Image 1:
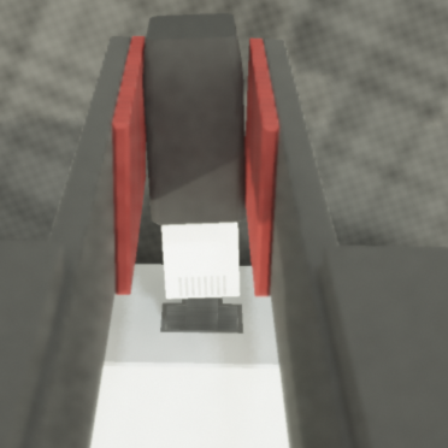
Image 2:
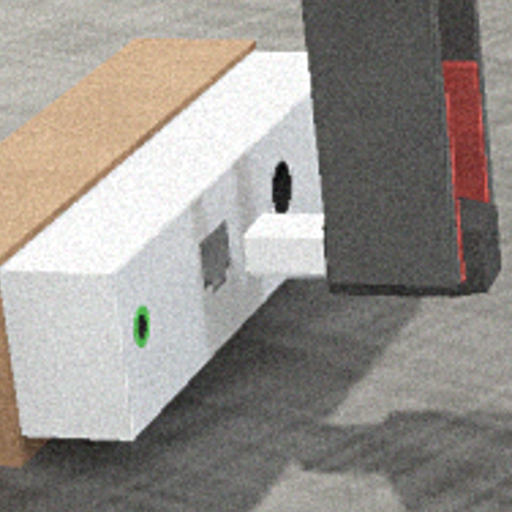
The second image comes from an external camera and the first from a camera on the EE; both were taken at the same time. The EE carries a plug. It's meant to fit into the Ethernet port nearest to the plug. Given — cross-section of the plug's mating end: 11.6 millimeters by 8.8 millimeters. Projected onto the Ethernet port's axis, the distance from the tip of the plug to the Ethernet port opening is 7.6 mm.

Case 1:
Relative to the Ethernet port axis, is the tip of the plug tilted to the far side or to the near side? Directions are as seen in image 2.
near side

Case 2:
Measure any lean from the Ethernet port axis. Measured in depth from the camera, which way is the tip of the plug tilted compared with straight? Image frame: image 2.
Toward the camera

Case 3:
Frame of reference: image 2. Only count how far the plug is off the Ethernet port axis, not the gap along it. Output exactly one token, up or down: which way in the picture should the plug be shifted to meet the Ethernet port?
down

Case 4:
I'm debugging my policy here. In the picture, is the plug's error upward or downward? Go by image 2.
Upward

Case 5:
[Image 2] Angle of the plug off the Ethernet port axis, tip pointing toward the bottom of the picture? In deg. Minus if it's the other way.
0

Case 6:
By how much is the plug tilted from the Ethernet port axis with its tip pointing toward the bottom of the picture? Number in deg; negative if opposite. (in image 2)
0

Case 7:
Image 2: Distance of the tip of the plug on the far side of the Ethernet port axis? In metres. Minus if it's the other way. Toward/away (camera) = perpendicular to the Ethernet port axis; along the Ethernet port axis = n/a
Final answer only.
-0.001

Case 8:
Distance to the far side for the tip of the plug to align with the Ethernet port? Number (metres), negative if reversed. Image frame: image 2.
0.001

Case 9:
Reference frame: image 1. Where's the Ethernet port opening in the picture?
(202, 317)

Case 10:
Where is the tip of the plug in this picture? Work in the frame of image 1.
(202, 287)

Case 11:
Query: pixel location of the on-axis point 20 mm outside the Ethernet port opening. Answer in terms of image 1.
(204, 211)

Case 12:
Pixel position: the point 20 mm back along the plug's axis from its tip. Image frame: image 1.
(197, 175)

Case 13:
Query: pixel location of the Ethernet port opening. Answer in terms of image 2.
(215, 253)

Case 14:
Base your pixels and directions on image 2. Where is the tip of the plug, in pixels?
(253, 242)

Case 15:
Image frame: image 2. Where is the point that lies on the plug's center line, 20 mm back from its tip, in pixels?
(361, 245)

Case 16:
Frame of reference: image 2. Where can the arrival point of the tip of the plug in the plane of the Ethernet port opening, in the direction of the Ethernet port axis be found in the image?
(213, 241)

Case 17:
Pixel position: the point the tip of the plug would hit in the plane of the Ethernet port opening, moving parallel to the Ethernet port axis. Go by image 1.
(202, 326)

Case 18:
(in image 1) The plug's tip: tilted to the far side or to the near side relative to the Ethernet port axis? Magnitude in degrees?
1° to the near side

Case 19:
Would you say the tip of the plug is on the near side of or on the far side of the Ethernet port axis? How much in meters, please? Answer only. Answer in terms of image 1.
0.002 m to the near side

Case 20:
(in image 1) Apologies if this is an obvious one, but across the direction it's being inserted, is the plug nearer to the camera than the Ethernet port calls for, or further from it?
nearer
